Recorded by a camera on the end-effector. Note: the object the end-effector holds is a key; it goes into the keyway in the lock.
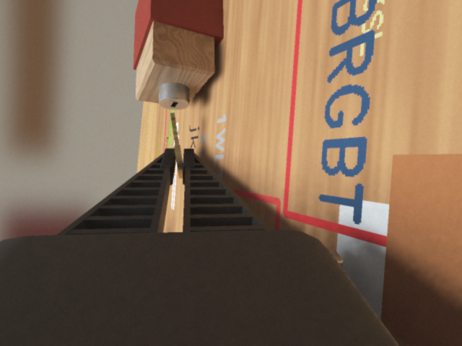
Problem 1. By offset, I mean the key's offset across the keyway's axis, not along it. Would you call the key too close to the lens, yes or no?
No
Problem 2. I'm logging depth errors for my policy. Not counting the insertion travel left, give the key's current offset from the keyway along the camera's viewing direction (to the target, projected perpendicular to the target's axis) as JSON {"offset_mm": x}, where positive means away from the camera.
{"offset_mm": 3.9}
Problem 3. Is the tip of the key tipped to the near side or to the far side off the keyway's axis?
near side
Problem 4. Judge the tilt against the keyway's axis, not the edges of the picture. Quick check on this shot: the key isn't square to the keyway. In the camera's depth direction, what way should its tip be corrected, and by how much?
Away from the camera, 8.6°
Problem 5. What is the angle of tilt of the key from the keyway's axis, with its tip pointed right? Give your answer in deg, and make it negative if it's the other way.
-9.0
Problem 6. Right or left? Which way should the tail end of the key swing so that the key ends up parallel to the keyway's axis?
left
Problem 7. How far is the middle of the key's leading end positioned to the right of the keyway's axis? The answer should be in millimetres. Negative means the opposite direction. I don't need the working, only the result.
-1.2
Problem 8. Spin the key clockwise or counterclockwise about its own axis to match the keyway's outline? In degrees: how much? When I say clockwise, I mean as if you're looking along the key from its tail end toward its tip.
Can't tell exactly from this view: probably between 38.0° clockwise and 1.0° clockwise. I'd look again from closer, or from another side.
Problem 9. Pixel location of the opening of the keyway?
[174, 104]
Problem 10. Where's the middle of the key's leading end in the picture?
[172, 113]
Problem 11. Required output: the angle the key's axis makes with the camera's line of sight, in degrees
77.6
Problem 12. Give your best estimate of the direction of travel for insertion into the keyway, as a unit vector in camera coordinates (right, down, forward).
[-0.02, -0.98, 0.18]
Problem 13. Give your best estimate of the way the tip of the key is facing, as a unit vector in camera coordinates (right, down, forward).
[-0.15, -0.99, 0.00]
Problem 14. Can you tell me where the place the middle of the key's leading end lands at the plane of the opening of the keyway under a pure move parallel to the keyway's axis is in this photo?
[172, 106]
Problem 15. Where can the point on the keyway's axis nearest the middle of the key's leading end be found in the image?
[174, 110]
